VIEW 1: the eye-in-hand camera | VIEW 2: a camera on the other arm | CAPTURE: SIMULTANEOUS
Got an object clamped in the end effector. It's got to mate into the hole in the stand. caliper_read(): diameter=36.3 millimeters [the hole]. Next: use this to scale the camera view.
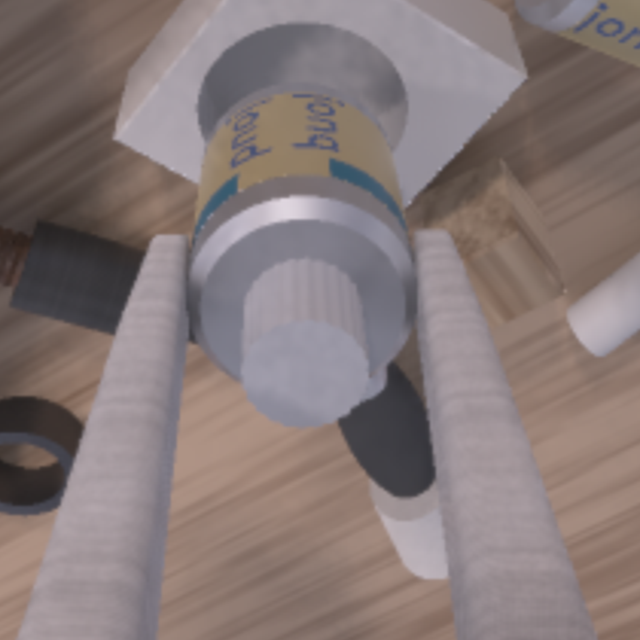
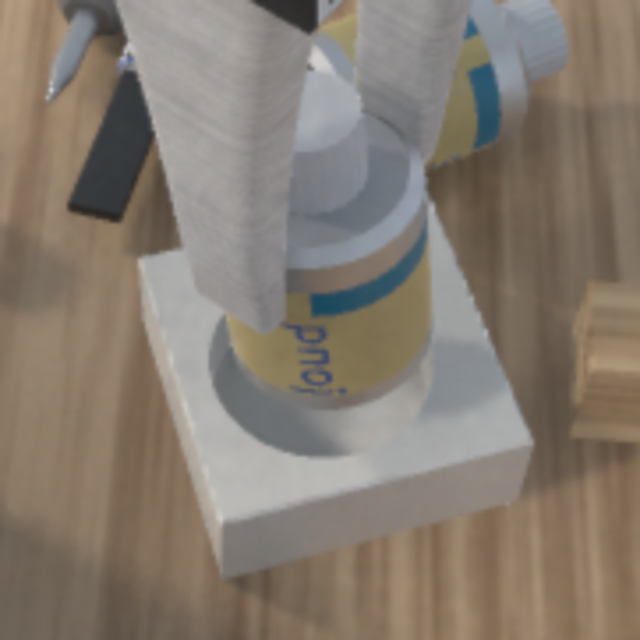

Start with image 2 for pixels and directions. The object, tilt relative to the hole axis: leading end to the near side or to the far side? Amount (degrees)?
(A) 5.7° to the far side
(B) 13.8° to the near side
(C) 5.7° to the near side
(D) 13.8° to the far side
C
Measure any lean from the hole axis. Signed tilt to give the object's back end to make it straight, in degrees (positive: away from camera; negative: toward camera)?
-5.7°
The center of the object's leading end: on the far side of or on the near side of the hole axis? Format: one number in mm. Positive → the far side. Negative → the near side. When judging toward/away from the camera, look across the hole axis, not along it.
-2
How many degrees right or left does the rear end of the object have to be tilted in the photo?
7.0° right.
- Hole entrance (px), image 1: [302, 112]
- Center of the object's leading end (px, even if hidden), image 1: [297, 163]
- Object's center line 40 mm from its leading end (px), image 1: [303, 328]
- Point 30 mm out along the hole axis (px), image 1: [304, 239]
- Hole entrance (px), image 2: [321, 358]
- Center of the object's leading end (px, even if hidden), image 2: [332, 336]
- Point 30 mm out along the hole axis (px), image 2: [328, 251]
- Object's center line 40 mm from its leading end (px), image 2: [309, 155]
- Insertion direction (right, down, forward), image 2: [-0.01, 0.52, 0.85]
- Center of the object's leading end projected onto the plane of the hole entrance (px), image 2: [330, 370]
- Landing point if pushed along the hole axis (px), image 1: [297, 124]
